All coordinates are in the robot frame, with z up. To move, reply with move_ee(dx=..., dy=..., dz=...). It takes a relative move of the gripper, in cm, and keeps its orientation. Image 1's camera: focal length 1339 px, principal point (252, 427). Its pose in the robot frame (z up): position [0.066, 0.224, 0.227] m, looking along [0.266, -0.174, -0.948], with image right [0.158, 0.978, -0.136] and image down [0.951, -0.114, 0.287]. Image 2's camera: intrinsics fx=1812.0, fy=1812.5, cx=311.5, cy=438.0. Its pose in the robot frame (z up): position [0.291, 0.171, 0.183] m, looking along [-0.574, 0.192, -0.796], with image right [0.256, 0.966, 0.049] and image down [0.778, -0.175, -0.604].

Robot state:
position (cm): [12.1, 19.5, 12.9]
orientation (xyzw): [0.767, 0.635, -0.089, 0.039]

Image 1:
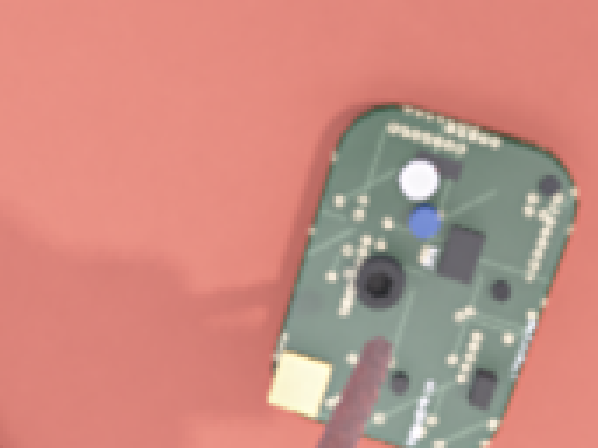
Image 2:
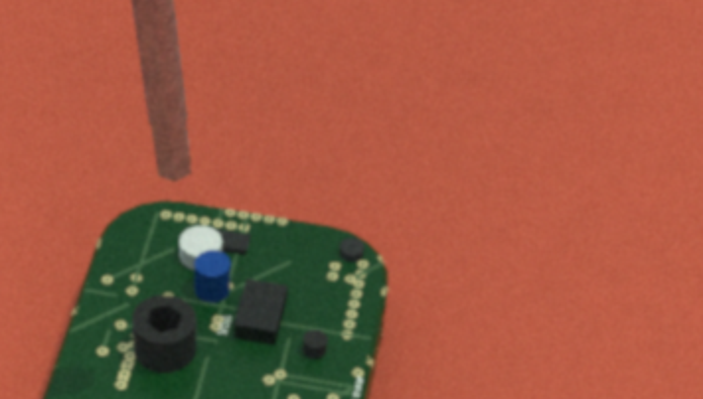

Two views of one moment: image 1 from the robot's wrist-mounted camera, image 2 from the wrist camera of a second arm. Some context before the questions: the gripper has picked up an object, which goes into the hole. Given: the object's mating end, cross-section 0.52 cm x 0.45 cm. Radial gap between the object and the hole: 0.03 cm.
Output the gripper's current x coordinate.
12.1 cm

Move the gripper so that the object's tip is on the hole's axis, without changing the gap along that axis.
move_ee(dx=-0.4, dy=-0.1, dz=0.0)
